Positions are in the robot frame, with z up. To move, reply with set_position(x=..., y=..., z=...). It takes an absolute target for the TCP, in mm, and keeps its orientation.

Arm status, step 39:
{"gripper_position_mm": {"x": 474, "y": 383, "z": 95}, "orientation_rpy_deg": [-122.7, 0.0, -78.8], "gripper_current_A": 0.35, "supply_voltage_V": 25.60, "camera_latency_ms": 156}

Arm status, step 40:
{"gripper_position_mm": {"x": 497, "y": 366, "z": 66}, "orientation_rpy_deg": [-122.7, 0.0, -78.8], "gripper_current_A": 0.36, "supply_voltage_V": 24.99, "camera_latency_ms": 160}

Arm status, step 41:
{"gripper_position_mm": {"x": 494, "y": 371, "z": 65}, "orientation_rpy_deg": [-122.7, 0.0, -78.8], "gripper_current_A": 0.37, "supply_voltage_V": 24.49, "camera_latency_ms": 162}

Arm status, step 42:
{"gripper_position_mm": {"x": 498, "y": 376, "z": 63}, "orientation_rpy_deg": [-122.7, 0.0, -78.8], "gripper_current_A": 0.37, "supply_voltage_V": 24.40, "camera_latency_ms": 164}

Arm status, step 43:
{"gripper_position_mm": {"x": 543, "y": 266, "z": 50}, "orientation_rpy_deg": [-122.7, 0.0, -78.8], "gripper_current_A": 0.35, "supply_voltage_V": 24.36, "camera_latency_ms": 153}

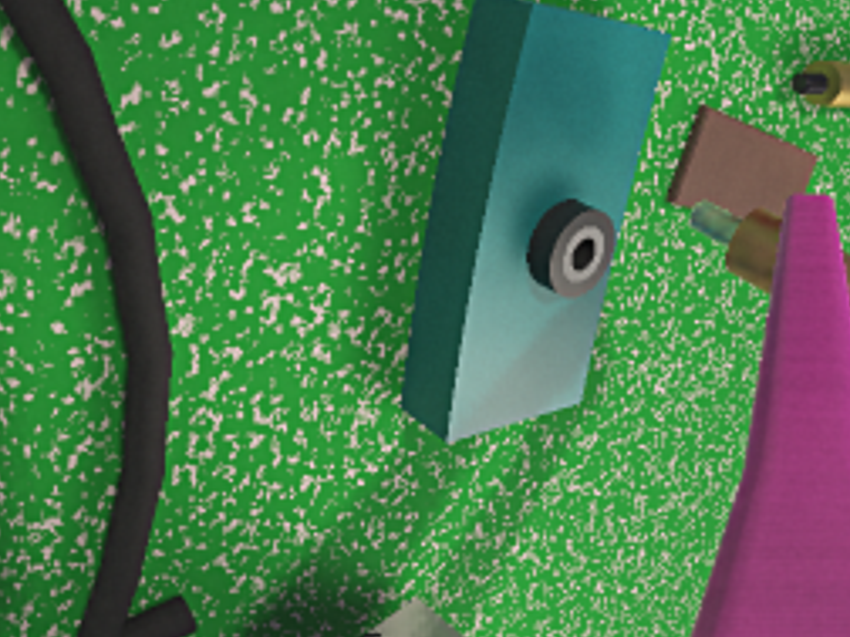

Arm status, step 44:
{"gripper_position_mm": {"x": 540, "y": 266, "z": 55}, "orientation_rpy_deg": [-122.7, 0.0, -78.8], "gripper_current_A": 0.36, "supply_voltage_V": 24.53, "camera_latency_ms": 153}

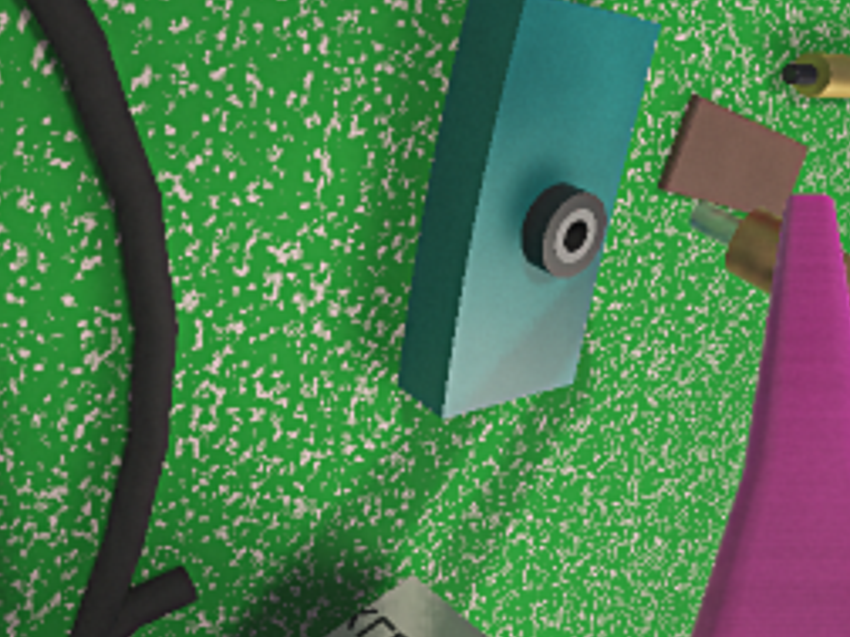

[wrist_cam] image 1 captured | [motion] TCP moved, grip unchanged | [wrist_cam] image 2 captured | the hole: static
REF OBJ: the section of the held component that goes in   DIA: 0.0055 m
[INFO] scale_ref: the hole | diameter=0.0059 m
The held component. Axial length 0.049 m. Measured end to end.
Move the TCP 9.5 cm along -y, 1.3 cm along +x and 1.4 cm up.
set_position(x=553, y=171, z=69)
